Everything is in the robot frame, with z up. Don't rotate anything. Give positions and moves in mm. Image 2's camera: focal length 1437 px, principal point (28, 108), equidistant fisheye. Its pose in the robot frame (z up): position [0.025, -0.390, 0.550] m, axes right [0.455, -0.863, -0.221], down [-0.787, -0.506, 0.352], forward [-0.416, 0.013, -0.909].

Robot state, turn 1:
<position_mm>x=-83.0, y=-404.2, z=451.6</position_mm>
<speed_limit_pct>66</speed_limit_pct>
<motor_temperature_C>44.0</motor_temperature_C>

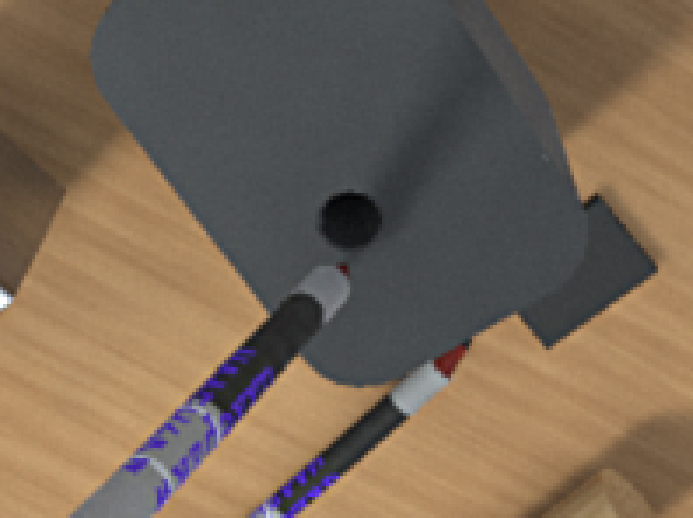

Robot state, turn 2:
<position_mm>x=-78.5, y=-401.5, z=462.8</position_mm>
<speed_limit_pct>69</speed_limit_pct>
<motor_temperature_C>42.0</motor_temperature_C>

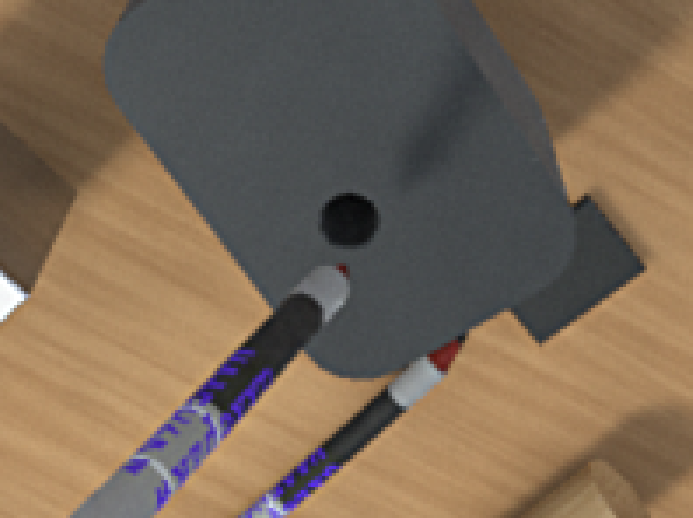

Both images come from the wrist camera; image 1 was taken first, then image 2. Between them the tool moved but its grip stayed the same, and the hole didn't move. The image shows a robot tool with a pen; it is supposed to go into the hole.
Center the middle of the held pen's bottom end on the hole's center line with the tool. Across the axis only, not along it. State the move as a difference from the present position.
x=2.4, y=1.2, z=0.0
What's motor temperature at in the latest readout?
42.0 C
